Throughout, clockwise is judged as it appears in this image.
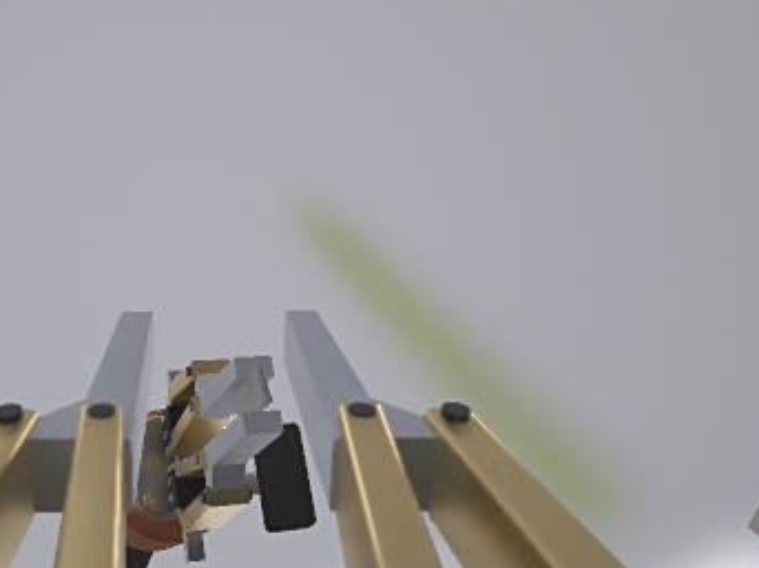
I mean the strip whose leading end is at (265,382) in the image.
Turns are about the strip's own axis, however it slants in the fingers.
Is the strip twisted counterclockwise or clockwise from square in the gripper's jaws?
Counterclockwise

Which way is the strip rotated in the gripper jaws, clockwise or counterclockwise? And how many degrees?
Counterclockwise, 10°
